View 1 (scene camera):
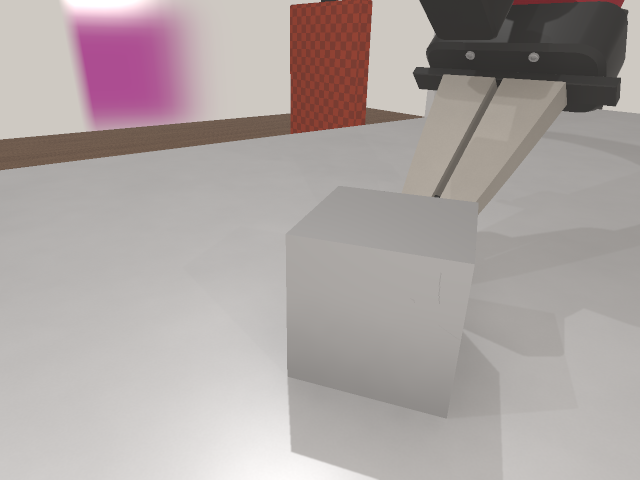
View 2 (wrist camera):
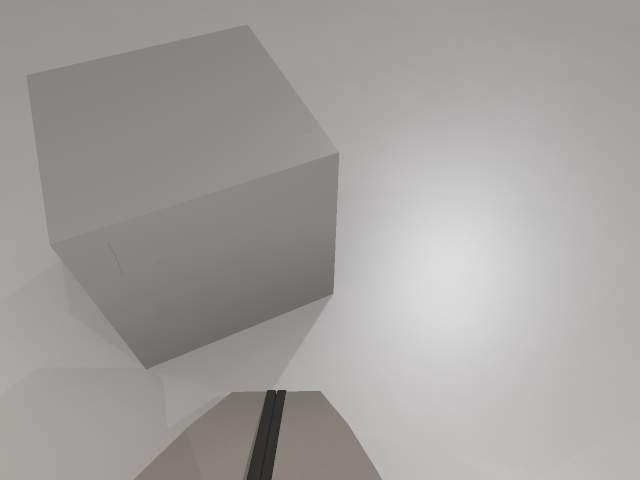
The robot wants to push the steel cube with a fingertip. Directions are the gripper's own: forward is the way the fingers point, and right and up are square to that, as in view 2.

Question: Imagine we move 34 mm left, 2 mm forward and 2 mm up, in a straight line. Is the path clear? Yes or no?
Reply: Yes

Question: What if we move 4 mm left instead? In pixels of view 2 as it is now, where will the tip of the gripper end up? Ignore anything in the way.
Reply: [259, 402]

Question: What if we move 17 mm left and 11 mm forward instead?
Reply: [215, 380]
